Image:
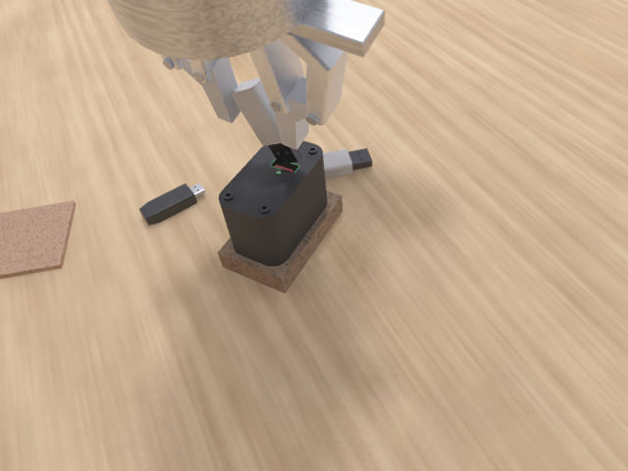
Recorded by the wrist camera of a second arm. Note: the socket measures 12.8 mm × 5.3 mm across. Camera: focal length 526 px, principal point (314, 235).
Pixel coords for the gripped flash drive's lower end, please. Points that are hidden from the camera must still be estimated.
(291, 160)
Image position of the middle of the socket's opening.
(284, 165)
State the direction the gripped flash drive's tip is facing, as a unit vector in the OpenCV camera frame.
[0.46, 0.72, 0.52]
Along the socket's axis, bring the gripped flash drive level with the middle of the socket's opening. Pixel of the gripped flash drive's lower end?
(292, 168)
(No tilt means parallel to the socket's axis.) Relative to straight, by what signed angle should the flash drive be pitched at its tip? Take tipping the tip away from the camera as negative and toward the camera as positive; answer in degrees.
-15°
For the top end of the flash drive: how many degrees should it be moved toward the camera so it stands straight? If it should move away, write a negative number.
+15°
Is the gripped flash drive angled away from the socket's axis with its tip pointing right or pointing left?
Right
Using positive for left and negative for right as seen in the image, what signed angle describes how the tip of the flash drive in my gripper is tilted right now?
-20°
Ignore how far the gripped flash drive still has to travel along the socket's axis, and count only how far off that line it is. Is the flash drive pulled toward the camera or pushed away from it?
pulled
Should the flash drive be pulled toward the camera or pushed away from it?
pushed
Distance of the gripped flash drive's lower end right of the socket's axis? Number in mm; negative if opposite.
3.3
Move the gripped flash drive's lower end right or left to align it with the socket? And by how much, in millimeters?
Left, 3.3 mm
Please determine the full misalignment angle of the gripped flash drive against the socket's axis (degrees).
25 degrees
